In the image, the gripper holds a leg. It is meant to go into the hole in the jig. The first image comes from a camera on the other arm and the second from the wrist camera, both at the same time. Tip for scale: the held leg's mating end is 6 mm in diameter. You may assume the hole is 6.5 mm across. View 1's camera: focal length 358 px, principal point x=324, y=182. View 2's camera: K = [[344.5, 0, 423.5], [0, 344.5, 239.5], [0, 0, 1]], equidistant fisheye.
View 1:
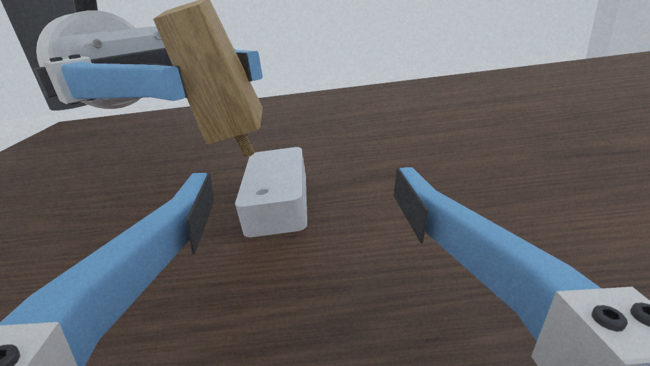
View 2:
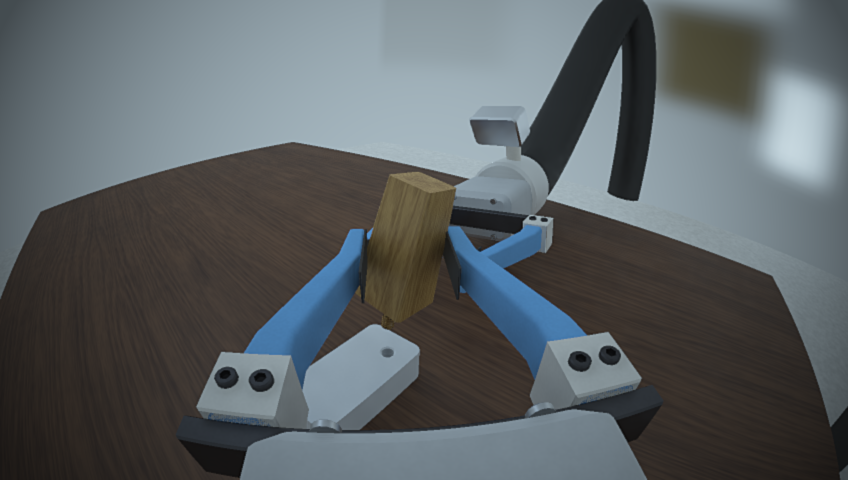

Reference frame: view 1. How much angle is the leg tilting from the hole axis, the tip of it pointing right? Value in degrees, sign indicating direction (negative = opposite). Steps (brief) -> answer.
Tip at x=249, y=154
50 mm back along its center line: x=203, y=53
If it were straight, that would be at x=224, y=46
The difference has a component of 21.7 px left
At about 2.45 px/mm, that's 21.7 / 2.45 = 8.9 mm
Its upper end leans asin(8.9 / 50) = 10° that way, so its tip points right
Answer: 10
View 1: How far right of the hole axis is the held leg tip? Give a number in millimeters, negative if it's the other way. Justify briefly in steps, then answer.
Tip at x=249, y=154, hole at x=261, y=191
Gap along the axis ≈ 20.0 mm
Pushed straight in, it lands at x=257, y=189
Its miss has a component of 3.6 px left
Scale that way ≈ 1.98 px/mm
Offset = 3.6 / 1.98 = 1.8 mm
Answer: -1.8
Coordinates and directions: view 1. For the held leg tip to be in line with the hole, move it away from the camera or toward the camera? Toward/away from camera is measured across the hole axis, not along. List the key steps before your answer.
View 1: tip at x=249, y=154, hole at x=261, y=191
View 2: tip at x=387, y=325, hole at x=387, y=351
Let g be the gap along the axis, d the offset away from view 1's camera, and s the offset to the right in view 1
s ≈ -1.8 mm
In view 1 it looks 19.1 mm out along the axis: 0.89 g + 0.46 d = 19.1
In view 2 it looks 11.8 mm out along the axis: 0.72 g - 0.6 d + 0.35 s = 11.8
Solving: g = 19.9 mm, d = 3.1 mm
Answer: toward
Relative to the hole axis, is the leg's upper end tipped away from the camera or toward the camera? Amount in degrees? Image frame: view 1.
toward, 5°
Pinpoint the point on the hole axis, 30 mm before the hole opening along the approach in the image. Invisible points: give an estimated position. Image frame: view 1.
x=249, y=136
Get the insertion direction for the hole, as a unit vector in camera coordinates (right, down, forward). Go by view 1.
[0.11, 0.88, 0.47]
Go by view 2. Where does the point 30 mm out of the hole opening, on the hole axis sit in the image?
x=386, y=303
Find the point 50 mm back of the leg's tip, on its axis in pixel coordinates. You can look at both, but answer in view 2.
x=412, y=225
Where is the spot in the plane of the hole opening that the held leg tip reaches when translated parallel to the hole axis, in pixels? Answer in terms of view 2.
x=387, y=356
